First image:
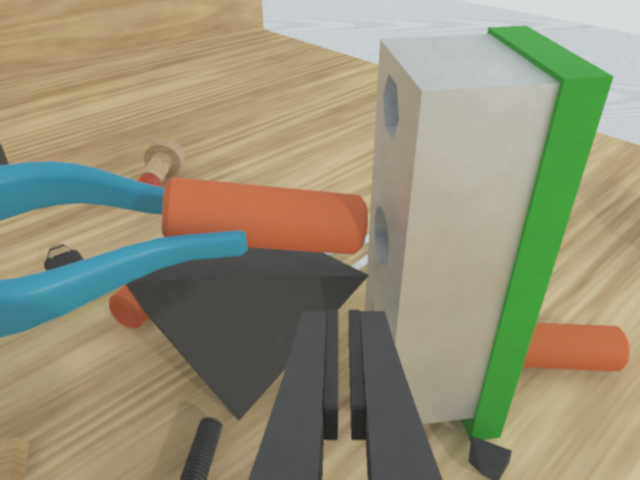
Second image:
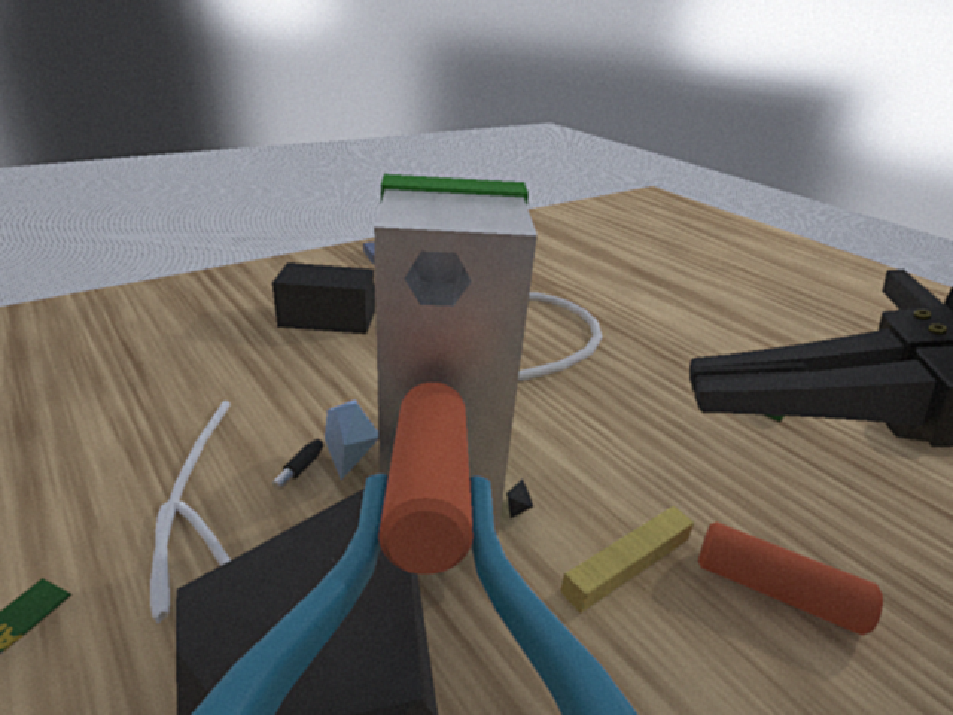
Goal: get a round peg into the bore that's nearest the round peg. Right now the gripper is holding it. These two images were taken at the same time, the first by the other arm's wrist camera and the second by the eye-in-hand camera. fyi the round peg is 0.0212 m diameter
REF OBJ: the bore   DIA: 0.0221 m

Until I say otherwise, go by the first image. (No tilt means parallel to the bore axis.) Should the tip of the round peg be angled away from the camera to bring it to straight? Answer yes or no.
no

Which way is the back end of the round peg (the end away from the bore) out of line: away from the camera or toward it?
Toward it

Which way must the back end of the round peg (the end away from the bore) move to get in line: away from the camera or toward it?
Away from the camera

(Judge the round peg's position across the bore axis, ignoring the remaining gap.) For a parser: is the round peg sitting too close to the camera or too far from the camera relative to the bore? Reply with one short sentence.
It is too close to the camera.

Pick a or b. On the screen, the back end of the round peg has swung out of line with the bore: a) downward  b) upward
b

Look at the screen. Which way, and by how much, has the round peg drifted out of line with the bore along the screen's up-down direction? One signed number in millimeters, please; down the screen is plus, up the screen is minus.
-4.7 mm
